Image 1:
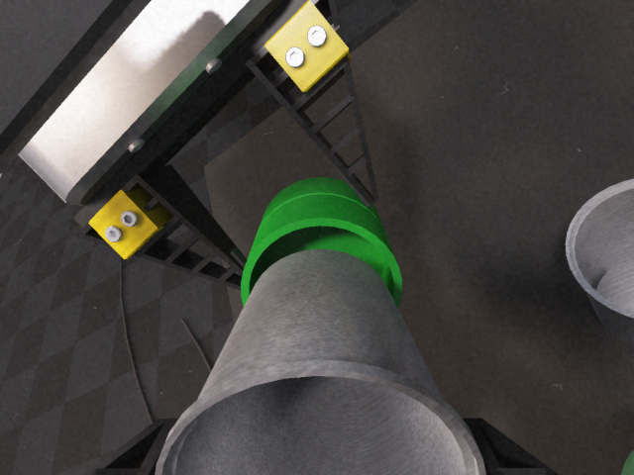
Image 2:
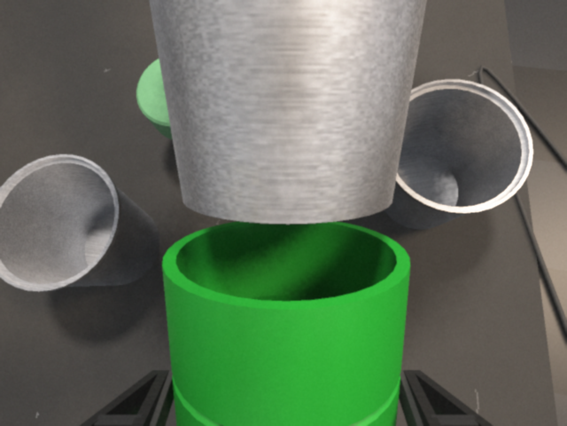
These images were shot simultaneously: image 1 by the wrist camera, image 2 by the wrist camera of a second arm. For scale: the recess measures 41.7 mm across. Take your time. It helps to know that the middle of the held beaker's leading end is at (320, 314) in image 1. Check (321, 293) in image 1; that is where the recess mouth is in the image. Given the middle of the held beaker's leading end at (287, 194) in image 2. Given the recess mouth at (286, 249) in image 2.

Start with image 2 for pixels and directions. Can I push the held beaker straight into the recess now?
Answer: Yes. It's lined up and straight, so guide it straight in.
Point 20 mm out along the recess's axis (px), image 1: (321, 335)
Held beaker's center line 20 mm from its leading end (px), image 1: (320, 365)
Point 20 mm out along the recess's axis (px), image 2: (286, 145)
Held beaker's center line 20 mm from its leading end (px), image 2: (287, 82)
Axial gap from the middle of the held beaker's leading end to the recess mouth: 11 mm
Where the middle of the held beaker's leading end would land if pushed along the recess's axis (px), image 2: (287, 249)
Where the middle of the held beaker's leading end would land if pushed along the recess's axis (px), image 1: (320, 293)
